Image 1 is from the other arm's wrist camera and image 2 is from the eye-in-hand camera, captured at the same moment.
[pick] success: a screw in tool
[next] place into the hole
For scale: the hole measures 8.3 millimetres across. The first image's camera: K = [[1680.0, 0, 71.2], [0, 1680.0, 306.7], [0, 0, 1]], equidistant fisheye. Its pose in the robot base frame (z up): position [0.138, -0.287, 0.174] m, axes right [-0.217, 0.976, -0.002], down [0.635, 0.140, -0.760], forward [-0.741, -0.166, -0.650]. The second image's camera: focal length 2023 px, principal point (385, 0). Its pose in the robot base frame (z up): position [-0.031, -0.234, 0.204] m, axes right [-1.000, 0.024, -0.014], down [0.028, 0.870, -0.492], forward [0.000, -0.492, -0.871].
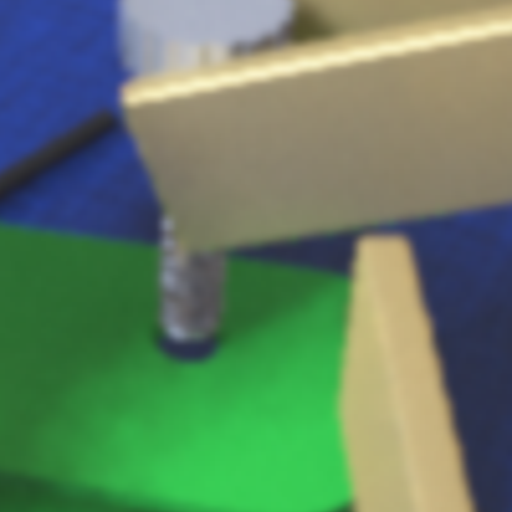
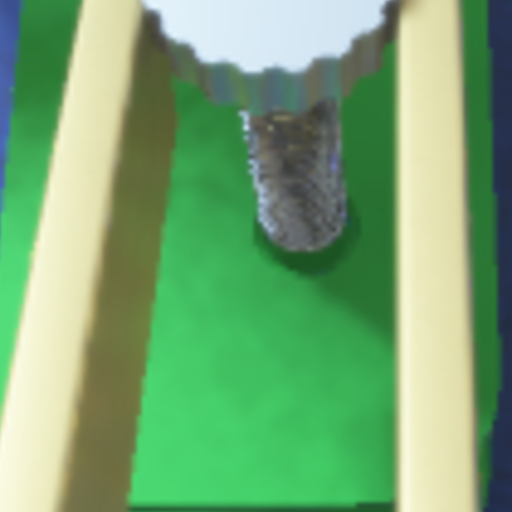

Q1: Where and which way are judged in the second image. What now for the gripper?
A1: It's lined up and straight, so slide it straight in.
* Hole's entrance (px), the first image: (189, 337)
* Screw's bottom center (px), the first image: (190, 319)
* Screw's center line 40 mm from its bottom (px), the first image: (204, 51)
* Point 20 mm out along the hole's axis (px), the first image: (196, 213)
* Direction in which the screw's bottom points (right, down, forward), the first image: [0.00, 0.76, 0.65]
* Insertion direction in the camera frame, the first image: [0.00, 0.76, 0.65]
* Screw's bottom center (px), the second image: (303, 214)
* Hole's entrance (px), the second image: (306, 227)
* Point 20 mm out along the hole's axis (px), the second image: (295, 135)
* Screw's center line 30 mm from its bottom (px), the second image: (284, 62)
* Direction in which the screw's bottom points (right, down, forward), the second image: [0.01, 0.49, 0.87]
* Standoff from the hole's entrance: 3.2 mm
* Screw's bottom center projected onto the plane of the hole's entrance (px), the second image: (305, 227)
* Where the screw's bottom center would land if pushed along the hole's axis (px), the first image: (189, 338)
